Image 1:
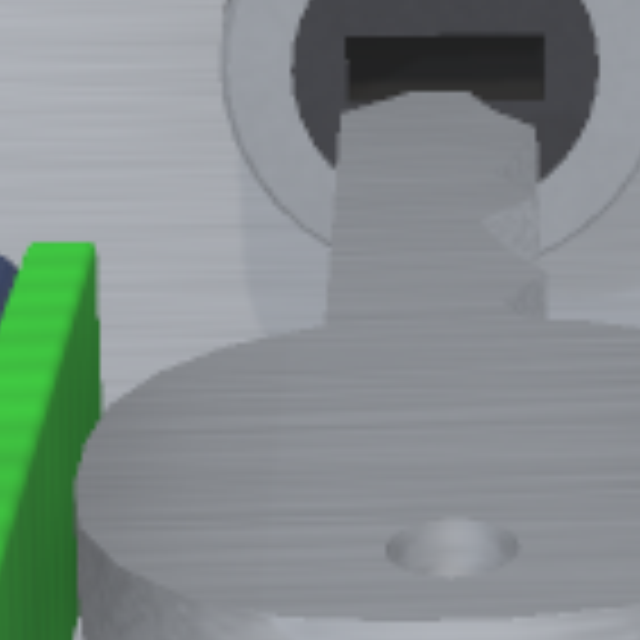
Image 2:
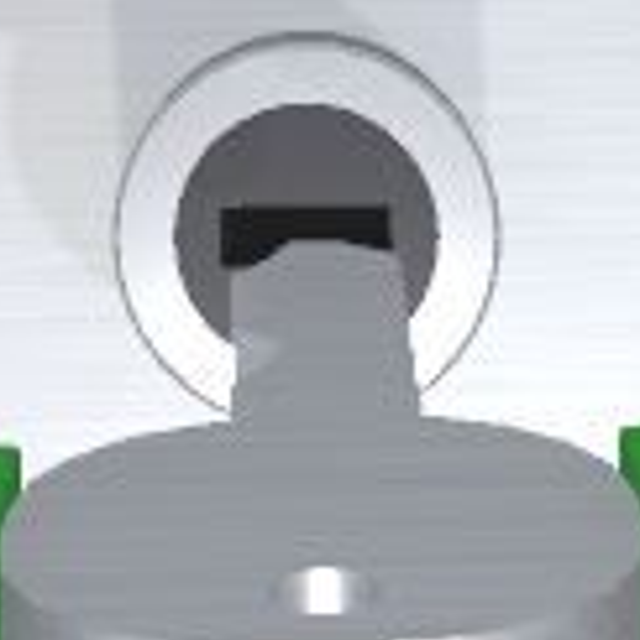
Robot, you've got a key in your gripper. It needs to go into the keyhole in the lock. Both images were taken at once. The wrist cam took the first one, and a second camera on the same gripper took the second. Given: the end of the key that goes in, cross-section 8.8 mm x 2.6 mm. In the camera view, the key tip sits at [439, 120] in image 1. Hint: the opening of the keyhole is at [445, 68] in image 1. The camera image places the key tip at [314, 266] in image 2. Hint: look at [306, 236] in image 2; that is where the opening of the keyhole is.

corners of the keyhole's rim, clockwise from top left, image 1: [345, 36], [543, 33], [544, 99], [346, 103]
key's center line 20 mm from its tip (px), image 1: [443, 270]
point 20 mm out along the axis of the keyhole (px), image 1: [455, 260]
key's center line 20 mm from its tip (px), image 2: [317, 383]
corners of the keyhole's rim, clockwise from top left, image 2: [220, 206], [391, 204], [392, 265], [221, 267]
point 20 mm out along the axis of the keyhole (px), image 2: [304, 289]
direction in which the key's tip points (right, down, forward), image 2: [0.00, -0.04, 1.00]
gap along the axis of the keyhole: 7.5 mm
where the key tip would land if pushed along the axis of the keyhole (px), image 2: [314, 248]
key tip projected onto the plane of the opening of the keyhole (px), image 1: [436, 55]

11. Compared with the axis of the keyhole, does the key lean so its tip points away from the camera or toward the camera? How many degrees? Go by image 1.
7 degrees away

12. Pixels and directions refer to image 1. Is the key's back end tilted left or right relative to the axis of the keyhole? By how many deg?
0 degrees

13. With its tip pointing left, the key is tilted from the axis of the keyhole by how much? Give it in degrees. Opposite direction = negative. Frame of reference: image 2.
+1
